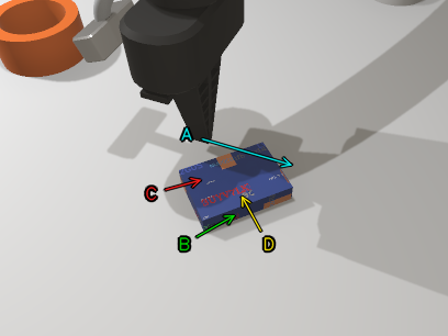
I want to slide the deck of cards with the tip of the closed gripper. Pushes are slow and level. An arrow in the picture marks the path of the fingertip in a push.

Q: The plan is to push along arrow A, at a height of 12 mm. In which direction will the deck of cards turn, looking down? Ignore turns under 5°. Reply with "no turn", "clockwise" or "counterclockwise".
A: clockwise

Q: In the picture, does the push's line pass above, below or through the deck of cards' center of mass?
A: Above it

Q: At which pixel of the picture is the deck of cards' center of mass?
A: (235, 184)
